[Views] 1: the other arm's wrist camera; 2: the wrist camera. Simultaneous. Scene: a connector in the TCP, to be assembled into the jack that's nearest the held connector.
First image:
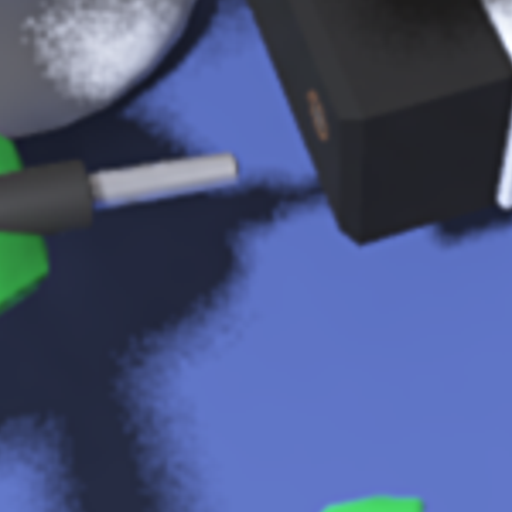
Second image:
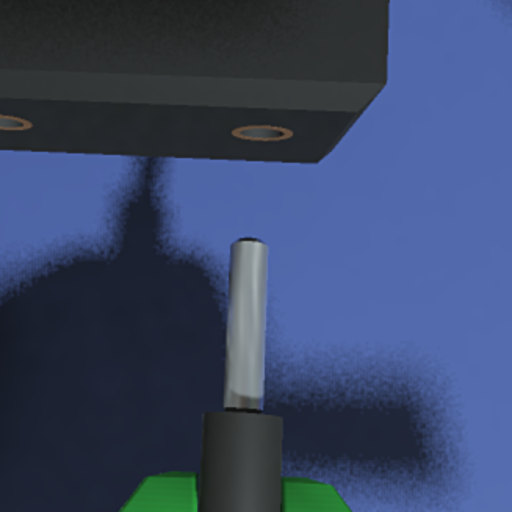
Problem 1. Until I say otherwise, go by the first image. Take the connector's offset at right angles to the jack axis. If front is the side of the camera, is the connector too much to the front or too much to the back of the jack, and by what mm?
Too much to the back, 5.7 mm.

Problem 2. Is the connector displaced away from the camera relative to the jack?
Yes

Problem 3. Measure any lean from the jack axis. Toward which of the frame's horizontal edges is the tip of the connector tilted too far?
Toward the bottom edge

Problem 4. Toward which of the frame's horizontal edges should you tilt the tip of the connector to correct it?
Toward the top edge

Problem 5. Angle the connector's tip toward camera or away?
toward

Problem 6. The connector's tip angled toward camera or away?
away

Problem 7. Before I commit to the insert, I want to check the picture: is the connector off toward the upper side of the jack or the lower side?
It's off toward the lower side in the picture.

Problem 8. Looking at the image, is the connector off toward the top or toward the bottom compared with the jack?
It's off toward the bottom of the image.

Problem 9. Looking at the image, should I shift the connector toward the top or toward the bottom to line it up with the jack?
Shift it toward the top of the image.
